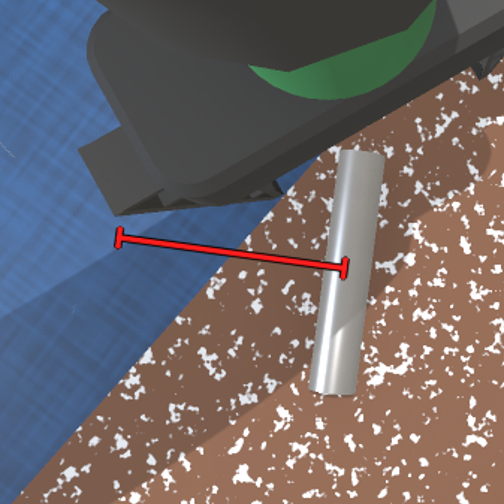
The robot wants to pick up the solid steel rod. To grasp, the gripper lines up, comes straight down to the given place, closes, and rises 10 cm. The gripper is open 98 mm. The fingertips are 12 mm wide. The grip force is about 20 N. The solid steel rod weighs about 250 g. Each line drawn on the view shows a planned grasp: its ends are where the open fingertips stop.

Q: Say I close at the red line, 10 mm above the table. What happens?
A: A finger hits the solid steel rod on the way in.
